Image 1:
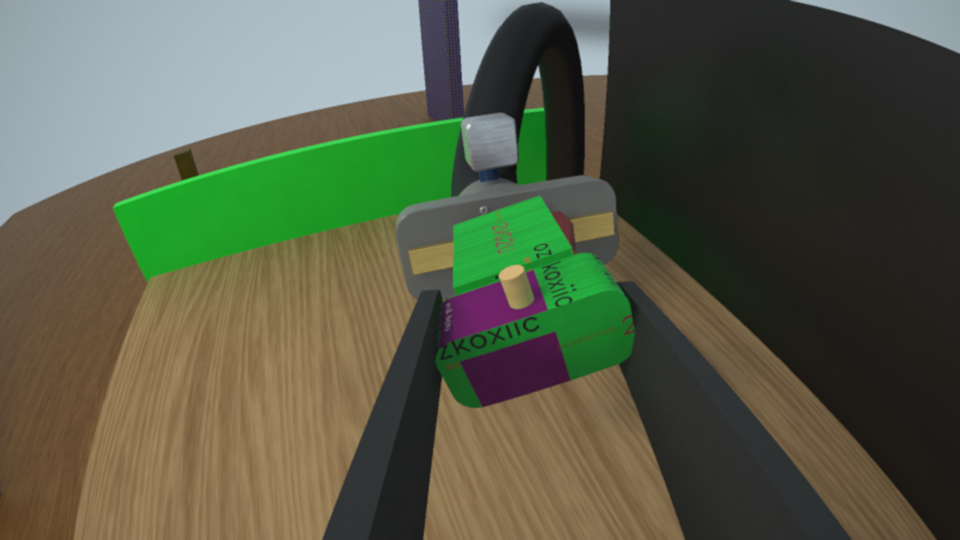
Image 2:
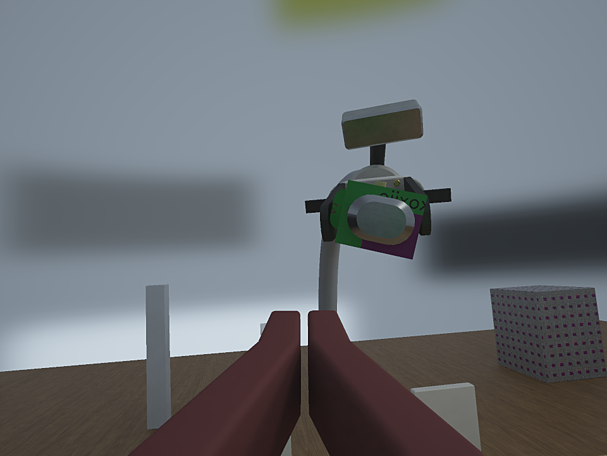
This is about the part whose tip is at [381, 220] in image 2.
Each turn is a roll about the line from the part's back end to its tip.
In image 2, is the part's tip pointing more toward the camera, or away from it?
toward
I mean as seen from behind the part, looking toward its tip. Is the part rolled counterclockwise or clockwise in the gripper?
counterclockwise
